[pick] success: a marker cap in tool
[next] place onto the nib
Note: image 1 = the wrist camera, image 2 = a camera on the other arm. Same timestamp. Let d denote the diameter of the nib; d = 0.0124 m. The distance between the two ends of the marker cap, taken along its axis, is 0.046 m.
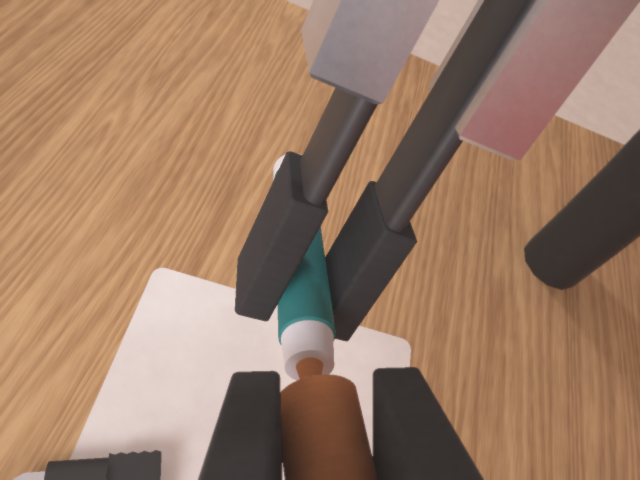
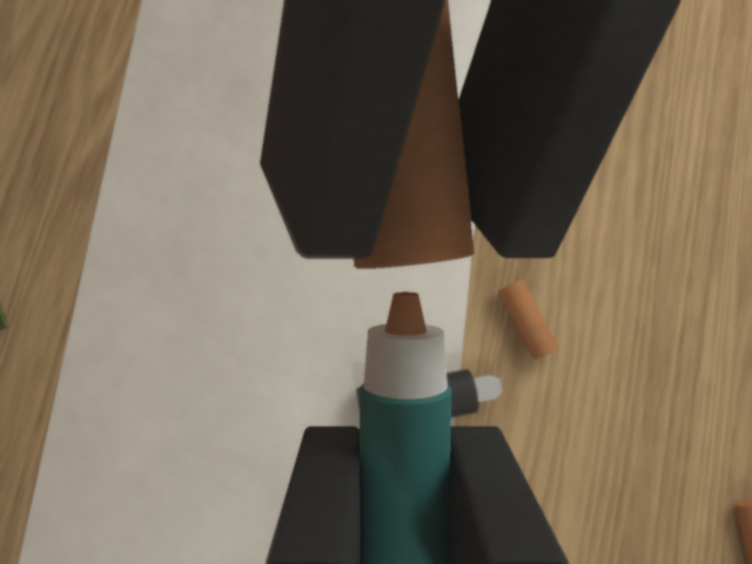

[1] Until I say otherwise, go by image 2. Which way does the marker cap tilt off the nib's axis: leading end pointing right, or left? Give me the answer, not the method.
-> Right
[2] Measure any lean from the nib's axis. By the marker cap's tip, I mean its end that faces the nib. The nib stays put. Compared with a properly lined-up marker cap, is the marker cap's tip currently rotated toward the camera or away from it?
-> The tip is rotated 3° toward the camera.
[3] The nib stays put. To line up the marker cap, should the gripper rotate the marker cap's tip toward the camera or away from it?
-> Rotate the tip 3° away from the camera.
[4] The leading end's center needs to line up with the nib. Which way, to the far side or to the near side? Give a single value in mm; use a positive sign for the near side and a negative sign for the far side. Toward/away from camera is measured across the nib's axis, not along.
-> -3.8
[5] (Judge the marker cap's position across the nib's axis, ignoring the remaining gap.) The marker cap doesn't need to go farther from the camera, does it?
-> Yes, it does.
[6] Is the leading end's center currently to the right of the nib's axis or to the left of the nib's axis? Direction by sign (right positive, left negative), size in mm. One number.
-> 1.1
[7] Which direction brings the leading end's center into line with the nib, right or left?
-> Left
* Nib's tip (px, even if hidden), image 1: (311, 386)
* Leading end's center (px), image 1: (316, 396)
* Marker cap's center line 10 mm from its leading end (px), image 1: (324, 443)
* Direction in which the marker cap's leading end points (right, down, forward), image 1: [-0.16, -0.69, 0.71]
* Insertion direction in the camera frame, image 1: [-0.08, -0.62, 0.78]
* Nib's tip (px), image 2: (405, 293)
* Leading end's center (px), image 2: (414, 261)
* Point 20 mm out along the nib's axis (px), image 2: (406, 153)
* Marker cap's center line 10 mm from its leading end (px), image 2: (405, 189)
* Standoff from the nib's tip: 5.1 mm
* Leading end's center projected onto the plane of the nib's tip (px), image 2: (413, 298)
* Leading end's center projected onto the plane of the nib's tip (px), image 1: (314, 375)
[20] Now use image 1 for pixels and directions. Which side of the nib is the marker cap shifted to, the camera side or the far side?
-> The camera side, 3.8 mm.
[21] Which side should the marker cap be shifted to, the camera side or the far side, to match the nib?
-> The far side, 3.8 mm.
